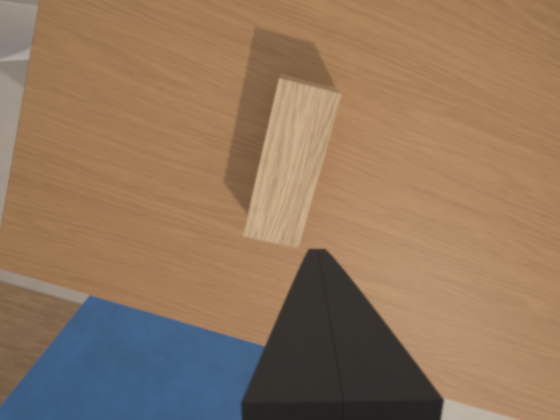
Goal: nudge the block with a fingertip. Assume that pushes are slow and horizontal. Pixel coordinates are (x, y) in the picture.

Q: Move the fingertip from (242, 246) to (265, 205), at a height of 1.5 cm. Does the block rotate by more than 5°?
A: No
